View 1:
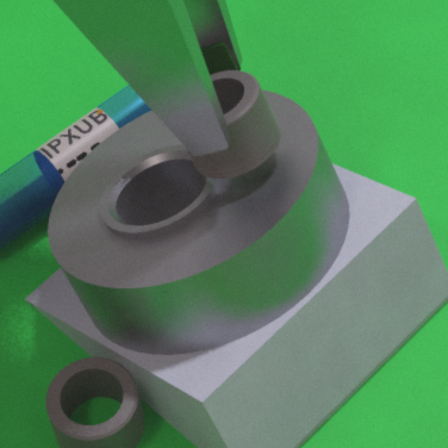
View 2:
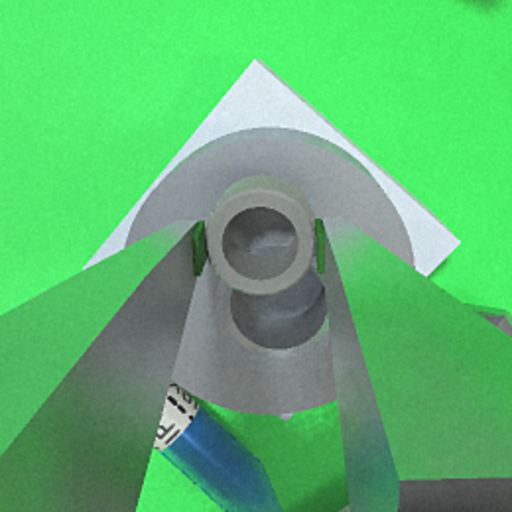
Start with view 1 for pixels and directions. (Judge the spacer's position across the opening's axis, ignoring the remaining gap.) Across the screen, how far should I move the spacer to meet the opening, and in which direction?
29.7 mm to the left
